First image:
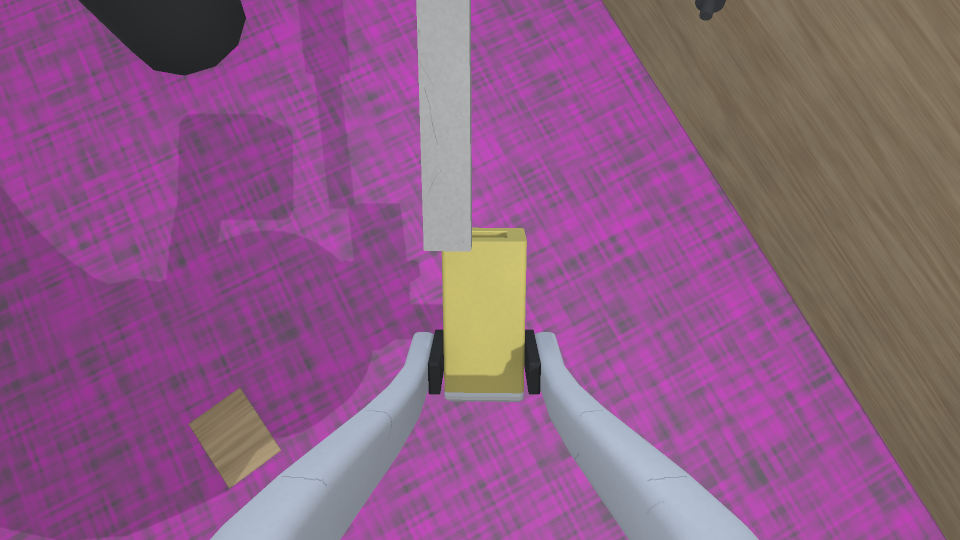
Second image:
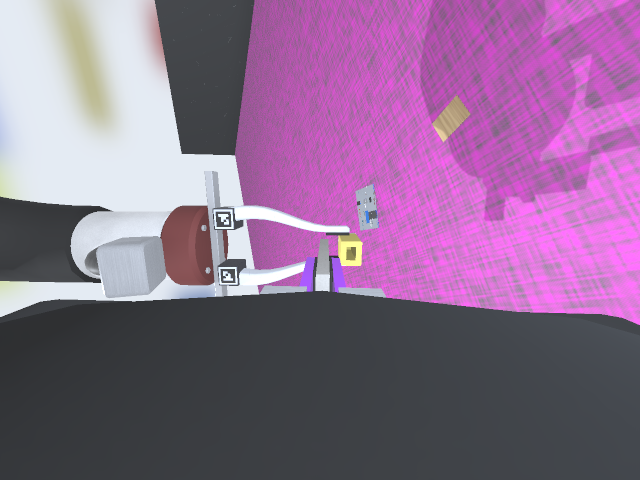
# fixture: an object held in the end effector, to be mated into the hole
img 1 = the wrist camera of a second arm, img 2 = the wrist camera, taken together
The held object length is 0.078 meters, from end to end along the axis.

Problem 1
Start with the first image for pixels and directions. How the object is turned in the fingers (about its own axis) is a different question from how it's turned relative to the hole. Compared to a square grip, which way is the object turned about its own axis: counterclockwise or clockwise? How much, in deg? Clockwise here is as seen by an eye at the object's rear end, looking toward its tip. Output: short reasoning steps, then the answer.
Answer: Across its tip, its midline runs from [425, 247] to [471, 247]
Square in the fingers, that would run from [425, 247] to [471, 247]
So it's rolled about 0°
So: 0°
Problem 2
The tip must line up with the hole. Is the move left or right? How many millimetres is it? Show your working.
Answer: Tip at [448, 247], hole at [484, 234]
Gap along the axis ≈ 1.4 mm
Pushed straight in, it lands at [448, 255]
Its miss has a component of 35.9 px left
Scale that way ≈ 4.87 px/mm
Offset = 35.9 / 4.87 = 7.4 mm
So: right, 7.4 mm
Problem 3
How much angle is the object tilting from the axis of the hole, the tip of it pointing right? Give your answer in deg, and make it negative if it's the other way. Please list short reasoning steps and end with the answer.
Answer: Tip at [448, 247]
30 mm back along its center line: [445, 79]
If it were straight, that would be at [445, 79]
The difference has a component of 0.1 px left
At about 5.76 px/mm, that's 0.1 / 5.76 = 0.0 mm
Its rear end leans asin(0.0 / 30) = 0° that way
So: 0
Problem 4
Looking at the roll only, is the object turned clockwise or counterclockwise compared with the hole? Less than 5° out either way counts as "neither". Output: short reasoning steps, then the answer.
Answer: Across its tip, its midline runs from [425, 247] to [471, 247]
Matched to the hole, that would run from [425, 247] to [471, 247]
So it's rolled about 0°
So: neither
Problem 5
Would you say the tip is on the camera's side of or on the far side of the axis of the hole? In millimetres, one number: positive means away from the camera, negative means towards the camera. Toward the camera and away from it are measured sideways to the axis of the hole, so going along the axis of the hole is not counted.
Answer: -19.2
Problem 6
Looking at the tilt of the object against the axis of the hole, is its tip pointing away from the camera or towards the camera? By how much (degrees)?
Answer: 0°
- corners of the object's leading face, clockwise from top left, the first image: [427, 244], [472, 244], [470, 251], [423, 251]
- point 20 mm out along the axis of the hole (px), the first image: [484, 141]
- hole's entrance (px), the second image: [351, 253]
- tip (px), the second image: [324, 244]
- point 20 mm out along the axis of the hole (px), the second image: [354, 261]
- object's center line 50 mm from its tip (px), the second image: [323, 265]
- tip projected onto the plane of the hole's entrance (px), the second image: [324, 244]
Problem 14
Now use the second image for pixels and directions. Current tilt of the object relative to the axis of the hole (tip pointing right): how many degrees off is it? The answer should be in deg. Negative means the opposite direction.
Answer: 0
